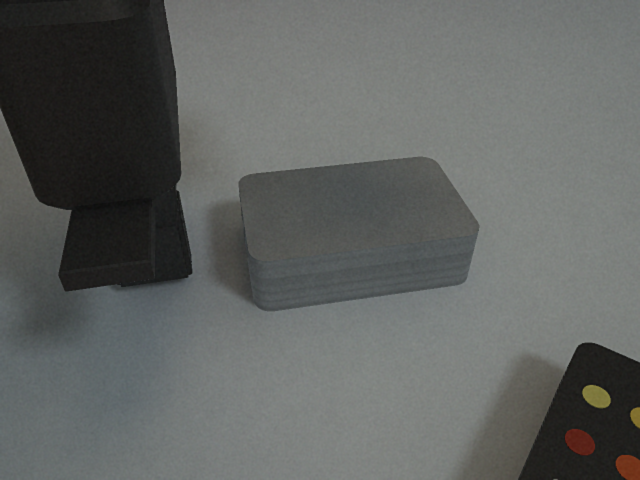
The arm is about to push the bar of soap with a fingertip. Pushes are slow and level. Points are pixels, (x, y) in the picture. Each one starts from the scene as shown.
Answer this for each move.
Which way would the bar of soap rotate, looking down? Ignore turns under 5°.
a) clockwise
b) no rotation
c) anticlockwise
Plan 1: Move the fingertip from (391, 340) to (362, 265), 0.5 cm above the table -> b
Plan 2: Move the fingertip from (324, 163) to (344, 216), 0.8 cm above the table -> b
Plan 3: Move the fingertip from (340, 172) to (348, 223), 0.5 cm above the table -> b
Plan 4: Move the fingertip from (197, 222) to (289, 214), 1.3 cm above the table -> a
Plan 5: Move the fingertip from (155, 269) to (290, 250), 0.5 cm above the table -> b
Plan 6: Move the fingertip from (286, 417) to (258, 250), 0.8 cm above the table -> a
